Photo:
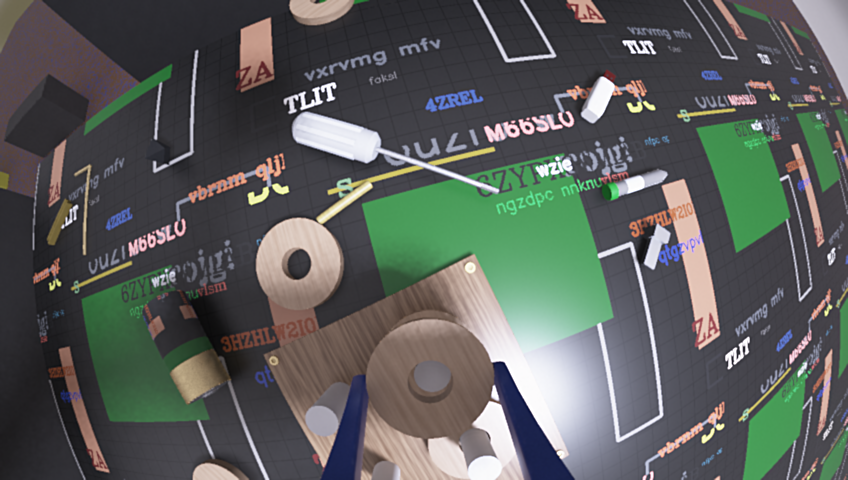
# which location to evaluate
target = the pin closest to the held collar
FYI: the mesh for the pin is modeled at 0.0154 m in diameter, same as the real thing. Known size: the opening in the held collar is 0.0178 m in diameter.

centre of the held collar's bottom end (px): (429, 376)
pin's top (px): (432, 374)
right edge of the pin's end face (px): (450, 372)
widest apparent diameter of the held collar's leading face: 121 px
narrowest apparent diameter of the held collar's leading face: 113 px
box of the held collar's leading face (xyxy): [369, 317, 490, 430]
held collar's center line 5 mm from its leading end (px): (430, 380)
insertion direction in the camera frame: [-0.01, 0.13, 0.99]
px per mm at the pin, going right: 2.4
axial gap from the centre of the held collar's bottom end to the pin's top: 2.2 mm
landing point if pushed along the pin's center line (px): (429, 375)
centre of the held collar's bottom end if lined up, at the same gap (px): (432, 376)
